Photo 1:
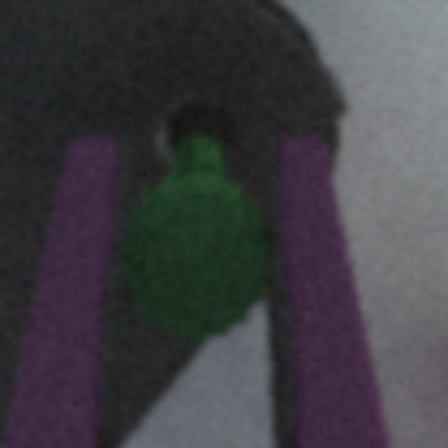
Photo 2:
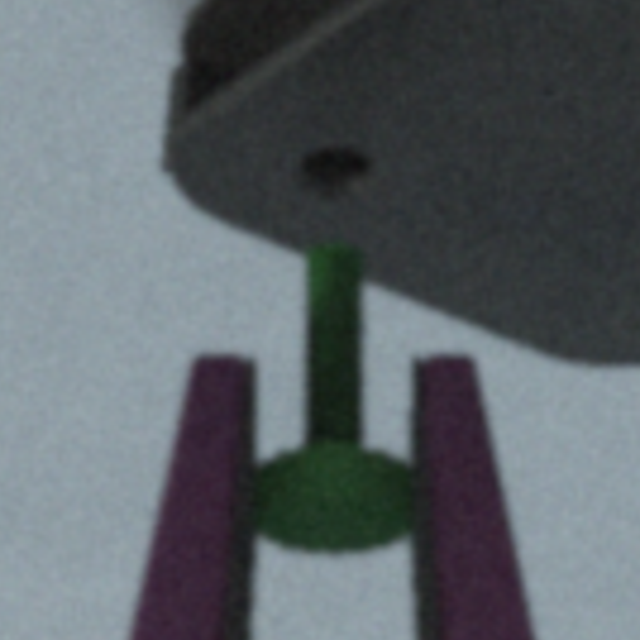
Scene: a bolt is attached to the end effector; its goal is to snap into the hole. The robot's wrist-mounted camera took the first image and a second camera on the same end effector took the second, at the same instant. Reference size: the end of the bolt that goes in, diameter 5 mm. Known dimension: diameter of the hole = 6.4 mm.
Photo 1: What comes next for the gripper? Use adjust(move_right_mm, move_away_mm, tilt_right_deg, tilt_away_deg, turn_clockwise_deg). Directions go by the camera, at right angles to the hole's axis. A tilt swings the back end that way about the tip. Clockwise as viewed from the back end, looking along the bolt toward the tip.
adjust(-0.1, 0.3, 0, 0, 0)
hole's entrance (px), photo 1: (196, 136)
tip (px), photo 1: (197, 161)
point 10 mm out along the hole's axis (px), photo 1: (196, 176)
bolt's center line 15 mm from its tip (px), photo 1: (197, 231)
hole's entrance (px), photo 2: (336, 174)
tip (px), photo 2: (334, 255)
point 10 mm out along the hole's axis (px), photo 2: (335, 283)
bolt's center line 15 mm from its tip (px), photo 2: (334, 441)
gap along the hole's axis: 7.3 mm
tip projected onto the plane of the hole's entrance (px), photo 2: (335, 176)
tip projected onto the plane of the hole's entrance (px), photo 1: (197, 133)
